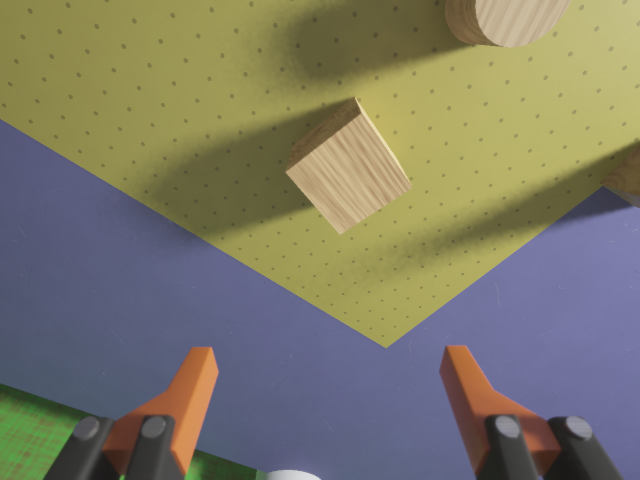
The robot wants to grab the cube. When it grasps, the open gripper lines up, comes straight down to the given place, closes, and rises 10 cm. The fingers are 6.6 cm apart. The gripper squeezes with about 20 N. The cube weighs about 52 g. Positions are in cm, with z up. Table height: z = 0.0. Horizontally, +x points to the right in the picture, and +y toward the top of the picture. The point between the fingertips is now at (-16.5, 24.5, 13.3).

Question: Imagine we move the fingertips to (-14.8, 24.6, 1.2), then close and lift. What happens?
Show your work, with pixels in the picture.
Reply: Open fingertips: (299, 189) and (411, 188)
Their height above the table: 1.2 cm
Way in: clear.
The fingers overlap it by 3.2 cm from their tips.
They meet a corner or a slope.
That's too steep for friction to hold.
Answer: It slips out as the fingers close.

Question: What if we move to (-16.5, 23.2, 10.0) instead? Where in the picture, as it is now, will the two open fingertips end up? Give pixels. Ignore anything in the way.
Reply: (243, 310) and (410, 309)

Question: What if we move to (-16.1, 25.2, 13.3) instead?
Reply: (227, 343) and (463, 342)

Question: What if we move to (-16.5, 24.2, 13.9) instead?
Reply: (210, 383) and (446, 382)

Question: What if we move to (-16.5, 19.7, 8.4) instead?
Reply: (258, 340) and (393, 340)

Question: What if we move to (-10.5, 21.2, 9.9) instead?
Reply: (390, 345) and (546, 344)

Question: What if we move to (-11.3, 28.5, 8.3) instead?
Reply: (381, 168) and (570, 165)
